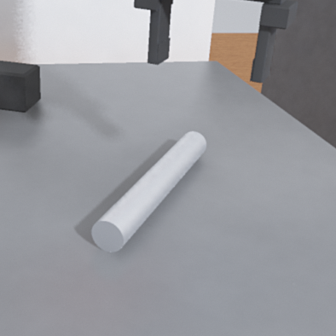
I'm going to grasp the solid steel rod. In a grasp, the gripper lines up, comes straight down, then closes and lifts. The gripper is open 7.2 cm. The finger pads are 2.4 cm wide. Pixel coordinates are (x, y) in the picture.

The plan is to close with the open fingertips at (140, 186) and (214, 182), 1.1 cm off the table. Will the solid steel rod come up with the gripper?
No.
